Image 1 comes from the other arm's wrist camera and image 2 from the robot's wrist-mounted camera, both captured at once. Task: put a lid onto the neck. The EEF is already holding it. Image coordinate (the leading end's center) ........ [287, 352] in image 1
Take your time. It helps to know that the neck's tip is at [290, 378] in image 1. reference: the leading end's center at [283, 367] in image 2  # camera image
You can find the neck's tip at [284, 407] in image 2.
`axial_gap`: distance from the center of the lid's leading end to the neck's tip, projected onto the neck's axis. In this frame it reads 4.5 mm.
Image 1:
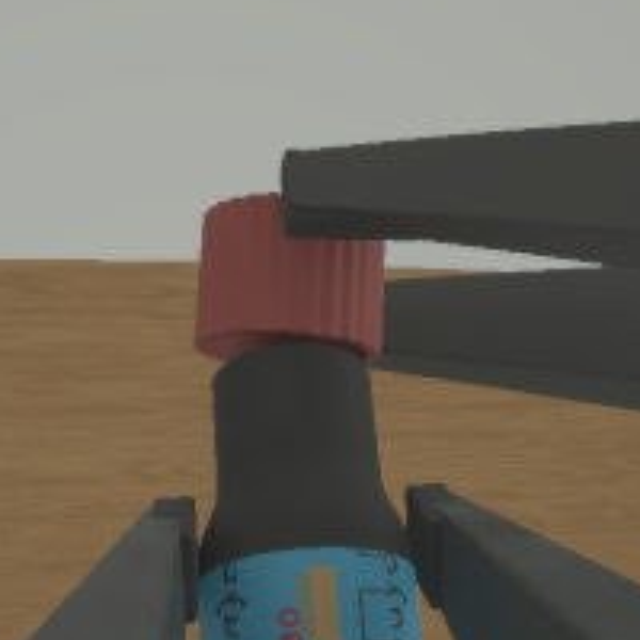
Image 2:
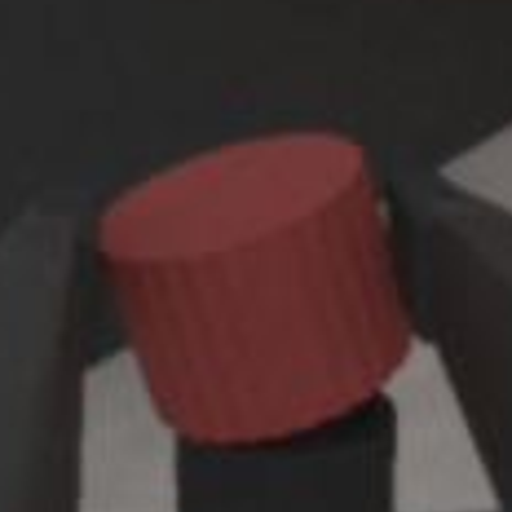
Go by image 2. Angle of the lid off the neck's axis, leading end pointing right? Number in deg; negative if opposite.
15
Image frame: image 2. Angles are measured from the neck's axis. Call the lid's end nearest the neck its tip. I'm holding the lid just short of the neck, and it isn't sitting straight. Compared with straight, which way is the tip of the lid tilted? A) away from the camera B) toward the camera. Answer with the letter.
A
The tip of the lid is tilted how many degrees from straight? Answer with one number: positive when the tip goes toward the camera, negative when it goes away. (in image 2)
-7°
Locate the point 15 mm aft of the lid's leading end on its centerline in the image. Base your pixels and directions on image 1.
[292, 259]
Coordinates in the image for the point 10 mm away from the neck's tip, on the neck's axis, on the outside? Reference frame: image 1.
[285, 321]
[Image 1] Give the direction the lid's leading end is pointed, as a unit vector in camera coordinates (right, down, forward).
[-0.07, 0.99, -0.13]
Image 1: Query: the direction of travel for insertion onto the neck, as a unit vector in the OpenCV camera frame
[0.04, 0.92, -0.39]
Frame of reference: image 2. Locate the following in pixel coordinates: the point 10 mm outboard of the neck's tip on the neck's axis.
[283, 319]
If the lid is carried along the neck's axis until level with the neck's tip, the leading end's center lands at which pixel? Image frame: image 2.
[283, 406]
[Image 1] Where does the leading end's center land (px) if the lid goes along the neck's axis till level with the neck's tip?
[289, 378]
